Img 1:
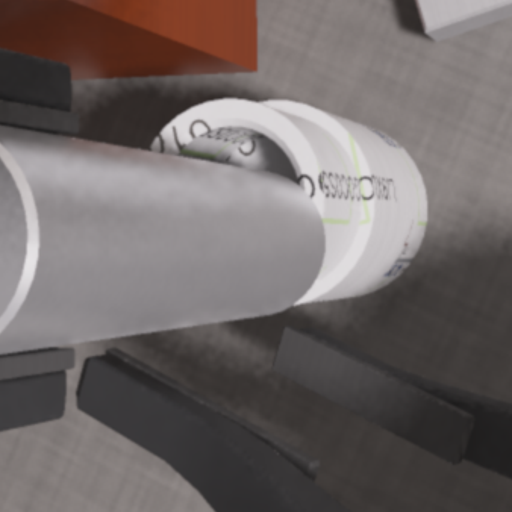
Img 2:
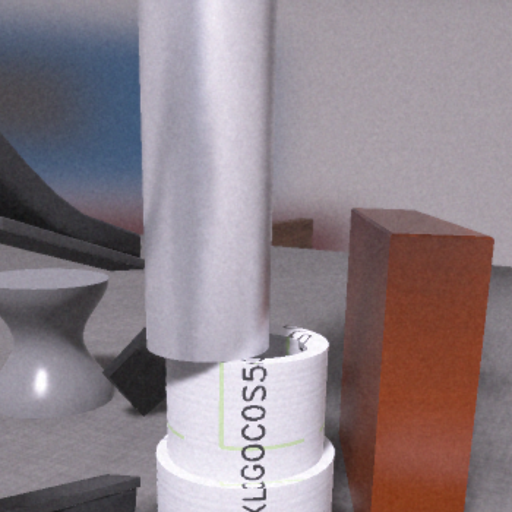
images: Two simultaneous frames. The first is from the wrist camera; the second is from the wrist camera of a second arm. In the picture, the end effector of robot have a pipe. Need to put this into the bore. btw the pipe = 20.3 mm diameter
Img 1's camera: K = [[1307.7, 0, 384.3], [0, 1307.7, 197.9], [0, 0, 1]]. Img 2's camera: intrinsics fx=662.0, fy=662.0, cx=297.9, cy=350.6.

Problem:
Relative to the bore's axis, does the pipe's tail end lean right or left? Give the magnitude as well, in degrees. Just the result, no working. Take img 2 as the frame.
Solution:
0°
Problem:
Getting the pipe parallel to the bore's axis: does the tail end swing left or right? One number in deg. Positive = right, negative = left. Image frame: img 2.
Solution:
0
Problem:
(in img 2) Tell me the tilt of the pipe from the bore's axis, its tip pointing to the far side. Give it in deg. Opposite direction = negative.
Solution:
0
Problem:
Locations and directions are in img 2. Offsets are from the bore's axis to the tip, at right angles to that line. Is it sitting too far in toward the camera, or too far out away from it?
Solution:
Too far in toward the camera
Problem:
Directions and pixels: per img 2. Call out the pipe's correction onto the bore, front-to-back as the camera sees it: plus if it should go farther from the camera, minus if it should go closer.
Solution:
+4 mm
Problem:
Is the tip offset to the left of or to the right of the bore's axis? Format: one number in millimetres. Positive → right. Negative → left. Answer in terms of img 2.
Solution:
-7
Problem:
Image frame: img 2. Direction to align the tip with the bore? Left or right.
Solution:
right
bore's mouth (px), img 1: (228, 198)
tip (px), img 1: (256, 243)
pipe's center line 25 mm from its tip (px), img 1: (186, 242)
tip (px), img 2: (208, 344)
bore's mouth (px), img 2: (247, 340)
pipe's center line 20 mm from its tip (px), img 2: (208, 224)
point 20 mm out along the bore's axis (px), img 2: (249, 224)
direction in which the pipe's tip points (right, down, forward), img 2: [-0.04, 0.96, 0.27]
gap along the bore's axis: 0 mm
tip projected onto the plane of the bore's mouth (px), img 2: (208, 345)
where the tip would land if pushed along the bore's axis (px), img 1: (256, 243)
